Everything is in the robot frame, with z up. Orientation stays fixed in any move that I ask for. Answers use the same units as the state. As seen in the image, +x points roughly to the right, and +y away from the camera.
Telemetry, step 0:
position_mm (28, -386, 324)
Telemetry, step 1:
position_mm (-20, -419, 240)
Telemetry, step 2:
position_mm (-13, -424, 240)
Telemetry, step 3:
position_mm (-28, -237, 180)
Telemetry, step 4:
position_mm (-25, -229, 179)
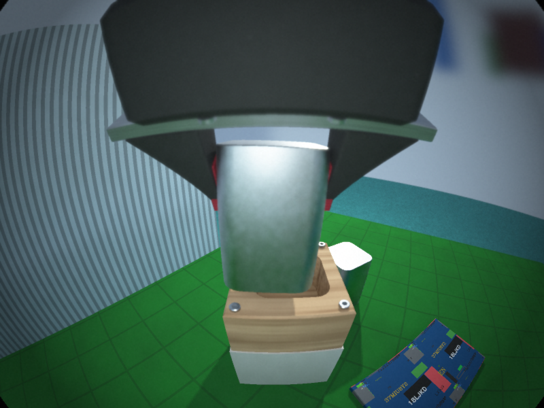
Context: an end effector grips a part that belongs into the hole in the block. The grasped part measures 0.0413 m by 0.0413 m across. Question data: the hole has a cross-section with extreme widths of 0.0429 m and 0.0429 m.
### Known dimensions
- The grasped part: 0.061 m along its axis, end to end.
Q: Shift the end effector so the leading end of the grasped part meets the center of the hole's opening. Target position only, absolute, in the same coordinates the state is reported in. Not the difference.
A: (-12, -216, 164)

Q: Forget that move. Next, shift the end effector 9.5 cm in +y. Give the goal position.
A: (-25, -134, 179)
